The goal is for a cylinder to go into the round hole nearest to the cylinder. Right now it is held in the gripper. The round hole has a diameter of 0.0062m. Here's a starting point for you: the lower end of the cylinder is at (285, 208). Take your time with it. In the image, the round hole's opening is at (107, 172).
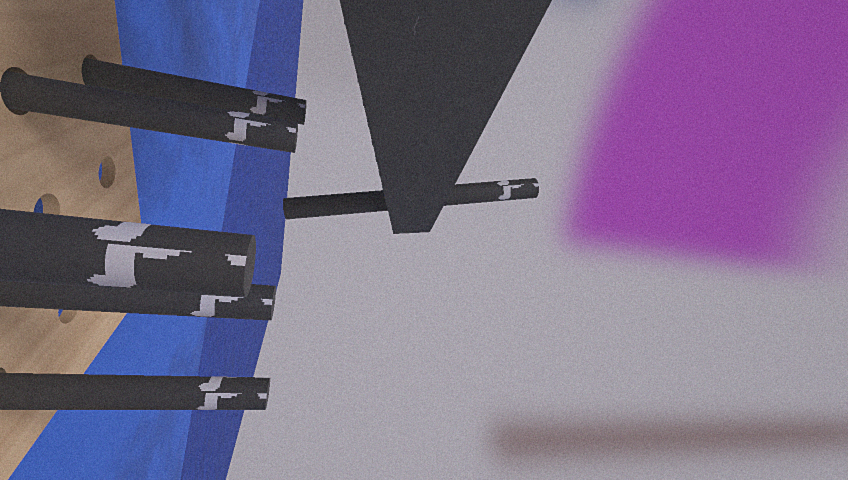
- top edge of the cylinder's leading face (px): (284, 198)
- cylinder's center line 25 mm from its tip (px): (397, 199)
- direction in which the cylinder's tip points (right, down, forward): [-0.99, 0.09, -0.12]
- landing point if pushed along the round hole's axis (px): (111, 187)
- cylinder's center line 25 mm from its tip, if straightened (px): (395, 222)
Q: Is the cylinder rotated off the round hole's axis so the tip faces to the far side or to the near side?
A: far side
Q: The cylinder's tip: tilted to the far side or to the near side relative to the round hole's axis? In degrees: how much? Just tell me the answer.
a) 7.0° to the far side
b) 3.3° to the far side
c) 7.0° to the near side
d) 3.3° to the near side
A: a
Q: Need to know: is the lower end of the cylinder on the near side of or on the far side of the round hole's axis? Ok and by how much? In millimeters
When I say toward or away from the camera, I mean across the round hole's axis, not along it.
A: 1.9 mm to the far side
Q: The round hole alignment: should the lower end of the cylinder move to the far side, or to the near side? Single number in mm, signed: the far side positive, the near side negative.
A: -1.9
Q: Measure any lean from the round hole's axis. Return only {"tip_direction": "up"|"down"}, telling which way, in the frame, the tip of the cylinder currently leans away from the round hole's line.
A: {"tip_direction": "down"}
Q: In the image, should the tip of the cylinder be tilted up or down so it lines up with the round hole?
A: up
